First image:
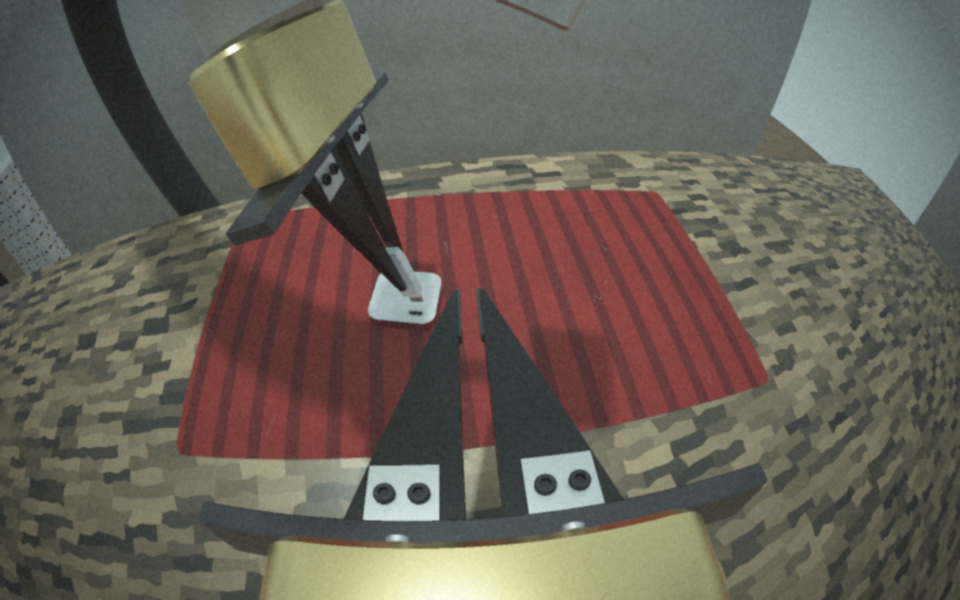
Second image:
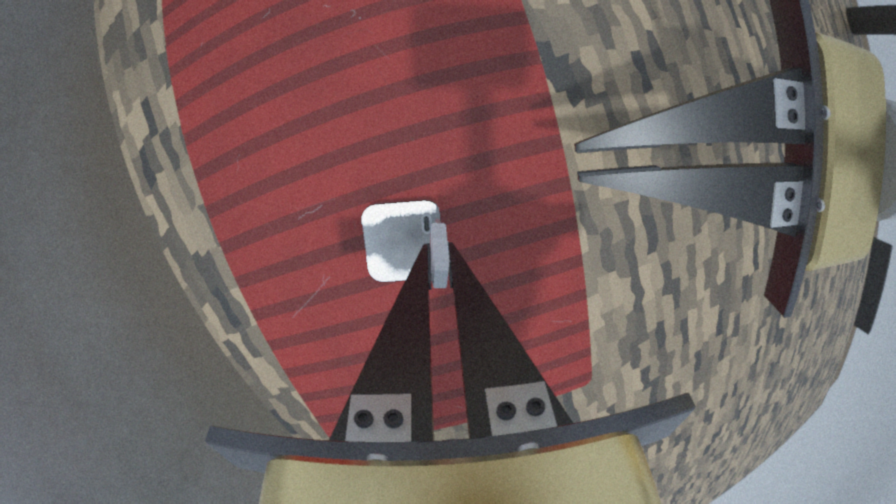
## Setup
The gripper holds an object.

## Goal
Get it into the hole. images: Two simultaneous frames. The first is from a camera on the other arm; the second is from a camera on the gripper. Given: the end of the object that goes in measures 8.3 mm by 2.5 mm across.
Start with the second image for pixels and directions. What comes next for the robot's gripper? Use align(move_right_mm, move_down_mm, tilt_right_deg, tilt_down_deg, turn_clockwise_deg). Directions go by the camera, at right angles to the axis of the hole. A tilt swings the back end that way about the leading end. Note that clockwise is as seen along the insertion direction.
align(-5.1, 3.9, 0, -17, -8)

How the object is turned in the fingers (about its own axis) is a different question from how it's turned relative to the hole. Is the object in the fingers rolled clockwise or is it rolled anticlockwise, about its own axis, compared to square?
Clockwise

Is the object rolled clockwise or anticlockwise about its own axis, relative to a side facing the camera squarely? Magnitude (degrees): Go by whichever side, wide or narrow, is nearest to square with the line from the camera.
7.7° clockwise

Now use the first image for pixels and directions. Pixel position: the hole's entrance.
(415, 313)

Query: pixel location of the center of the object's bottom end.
(417, 300)

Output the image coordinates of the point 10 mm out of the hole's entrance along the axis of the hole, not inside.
(414, 303)

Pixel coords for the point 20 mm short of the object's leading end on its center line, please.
(404, 278)

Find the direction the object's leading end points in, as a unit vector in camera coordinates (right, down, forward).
[0.24, 0.64, 0.73]

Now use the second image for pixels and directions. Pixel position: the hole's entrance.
(426, 224)

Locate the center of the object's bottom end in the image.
(437, 225)

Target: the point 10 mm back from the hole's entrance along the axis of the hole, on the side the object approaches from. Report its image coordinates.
(426, 228)

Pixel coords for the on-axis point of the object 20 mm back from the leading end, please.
(438, 248)

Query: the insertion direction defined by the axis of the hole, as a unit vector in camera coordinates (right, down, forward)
[-0.07, -0.32, 0.95]

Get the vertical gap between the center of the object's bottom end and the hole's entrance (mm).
19.8

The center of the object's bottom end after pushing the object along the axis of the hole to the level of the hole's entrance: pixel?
(435, 216)

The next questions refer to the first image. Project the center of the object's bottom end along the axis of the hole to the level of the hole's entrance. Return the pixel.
(419, 320)

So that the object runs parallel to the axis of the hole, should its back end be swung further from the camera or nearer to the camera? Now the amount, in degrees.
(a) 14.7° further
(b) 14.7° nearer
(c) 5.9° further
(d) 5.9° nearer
d
